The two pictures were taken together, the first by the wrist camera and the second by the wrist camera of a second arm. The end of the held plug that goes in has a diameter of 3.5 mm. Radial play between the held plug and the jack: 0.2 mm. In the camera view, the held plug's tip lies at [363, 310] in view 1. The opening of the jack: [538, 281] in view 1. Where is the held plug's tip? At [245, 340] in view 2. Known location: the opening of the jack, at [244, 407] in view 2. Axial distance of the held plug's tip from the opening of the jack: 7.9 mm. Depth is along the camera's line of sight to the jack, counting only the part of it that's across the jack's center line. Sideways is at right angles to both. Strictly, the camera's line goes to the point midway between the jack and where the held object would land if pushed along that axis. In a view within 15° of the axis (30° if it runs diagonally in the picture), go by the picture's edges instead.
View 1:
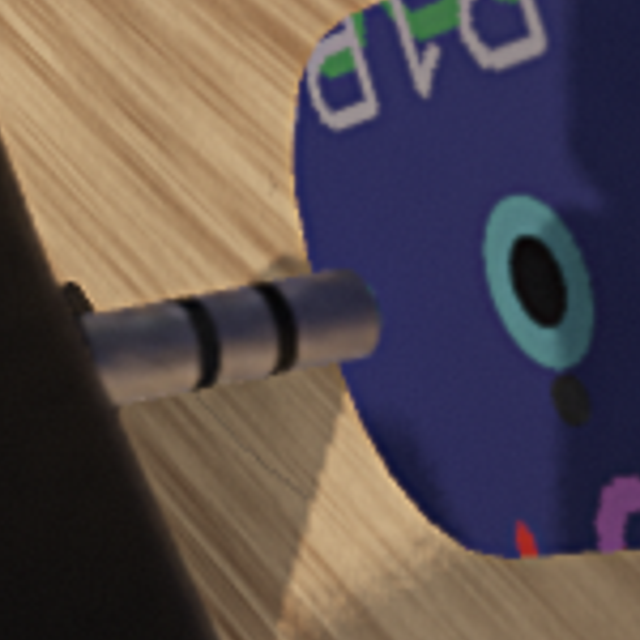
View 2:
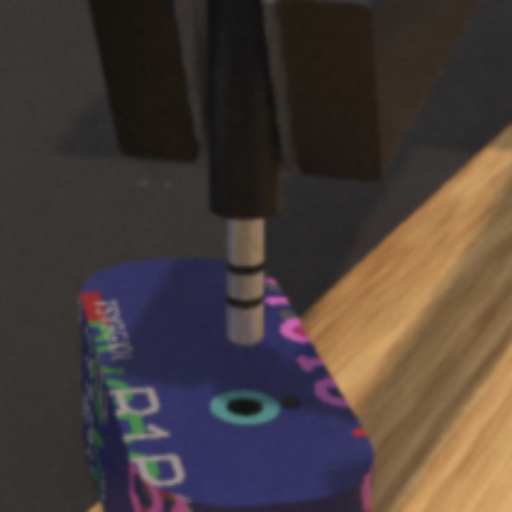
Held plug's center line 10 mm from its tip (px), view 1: [146, 351]
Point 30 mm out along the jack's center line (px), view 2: [255, 125]
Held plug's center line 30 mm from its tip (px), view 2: [245, 42]
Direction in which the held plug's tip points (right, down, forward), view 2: [0.03, 0.92, 0.40]
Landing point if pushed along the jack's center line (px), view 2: [242, 410]
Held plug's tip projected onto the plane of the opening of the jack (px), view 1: [527, 273]
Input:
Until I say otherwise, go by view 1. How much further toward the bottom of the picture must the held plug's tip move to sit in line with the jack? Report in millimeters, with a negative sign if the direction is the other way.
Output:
0.4
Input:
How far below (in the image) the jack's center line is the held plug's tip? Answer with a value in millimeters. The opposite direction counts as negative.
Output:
-0.4
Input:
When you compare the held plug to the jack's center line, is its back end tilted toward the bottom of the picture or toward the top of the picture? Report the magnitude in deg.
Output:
Up, 2°
